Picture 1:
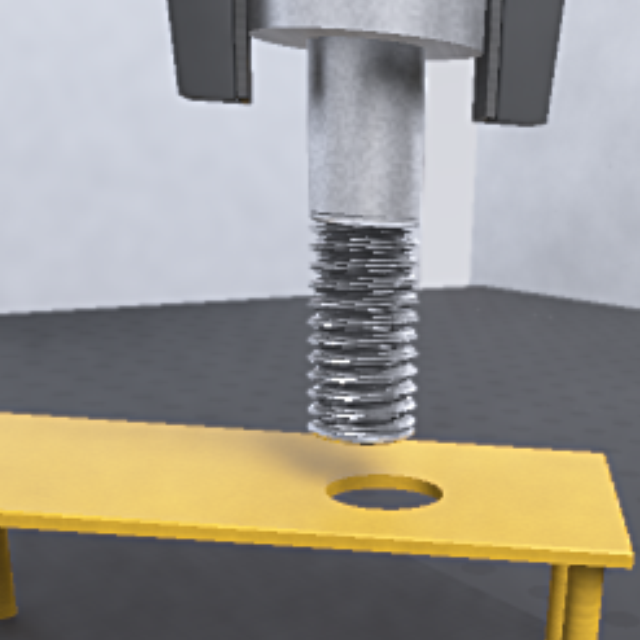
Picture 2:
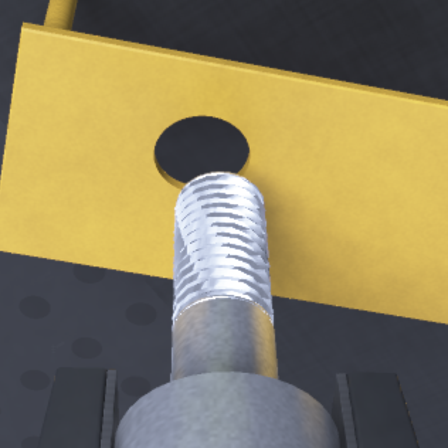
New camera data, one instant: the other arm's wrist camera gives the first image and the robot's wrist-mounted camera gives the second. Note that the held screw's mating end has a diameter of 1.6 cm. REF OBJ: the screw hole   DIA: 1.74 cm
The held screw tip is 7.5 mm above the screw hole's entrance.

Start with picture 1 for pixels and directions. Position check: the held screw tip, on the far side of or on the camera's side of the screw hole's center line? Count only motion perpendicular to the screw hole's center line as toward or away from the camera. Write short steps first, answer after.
Picture 1: leading end at [361, 432], screw hole at [384, 491]
Picture 2: leading end at [219, 204], screw hole at [201, 155]
Let g be the gap along the axis, d the offset away from picture 1's camera, and s the offset to the right in picture 1
s ≈ -3.5 mm
In picture 1 it looks 8.6 mm out along the axis: 0.95 g + 0.3 d = 8.6
In picture 2 it looks 8.7 mm out along the axis: 0.59 g + 0.8 d - 0.07 s = 8.7
Solving: g = 7.5 mm, d = 5.1 mm
Final answer: far side
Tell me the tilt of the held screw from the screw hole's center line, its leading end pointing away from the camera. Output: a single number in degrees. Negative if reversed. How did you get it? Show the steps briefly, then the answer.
If it were straight, the held screw would be seen about 76° from end-on
It's seen about 76° from end-on
Its tail end leans 76 - 76 = 0°
Final answer: 0
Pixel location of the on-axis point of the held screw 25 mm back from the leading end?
[364, 259]
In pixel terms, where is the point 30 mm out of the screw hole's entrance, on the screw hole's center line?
[389, 282]
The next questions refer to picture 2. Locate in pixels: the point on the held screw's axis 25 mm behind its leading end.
[222, 305]
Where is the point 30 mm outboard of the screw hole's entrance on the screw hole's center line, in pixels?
[202, 269]
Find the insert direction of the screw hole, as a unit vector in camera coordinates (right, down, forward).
[0.02, -0.55, 0.83]
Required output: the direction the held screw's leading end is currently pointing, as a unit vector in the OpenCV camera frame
[0.02, -0.55, 0.83]
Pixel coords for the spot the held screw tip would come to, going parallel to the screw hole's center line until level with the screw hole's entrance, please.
[218, 178]
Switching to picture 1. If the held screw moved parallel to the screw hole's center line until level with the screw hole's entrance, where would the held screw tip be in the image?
[361, 480]
